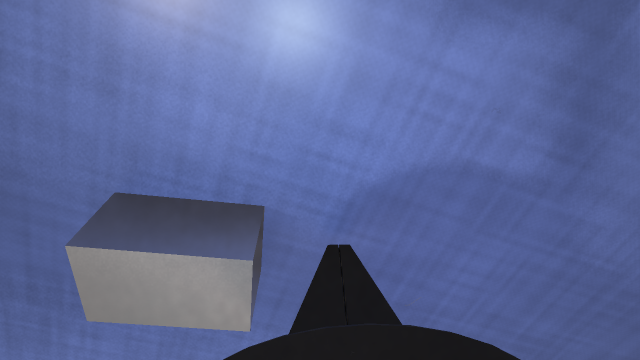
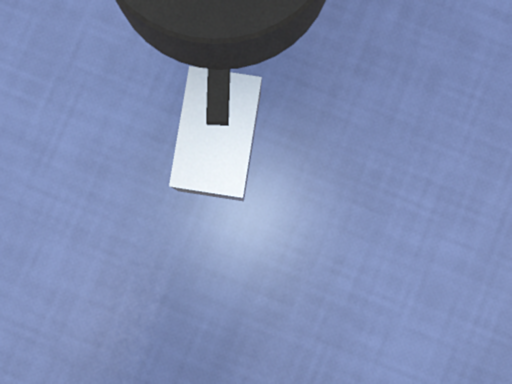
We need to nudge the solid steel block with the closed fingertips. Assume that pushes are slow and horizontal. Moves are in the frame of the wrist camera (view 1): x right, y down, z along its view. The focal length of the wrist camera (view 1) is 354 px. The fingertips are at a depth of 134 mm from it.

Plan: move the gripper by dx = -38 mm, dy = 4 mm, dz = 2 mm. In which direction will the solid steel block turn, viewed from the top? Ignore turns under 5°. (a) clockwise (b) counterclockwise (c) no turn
a

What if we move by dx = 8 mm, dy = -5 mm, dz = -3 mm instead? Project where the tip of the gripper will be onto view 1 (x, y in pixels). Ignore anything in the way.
(360, 237)

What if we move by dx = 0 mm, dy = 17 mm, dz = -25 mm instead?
(342, 320)
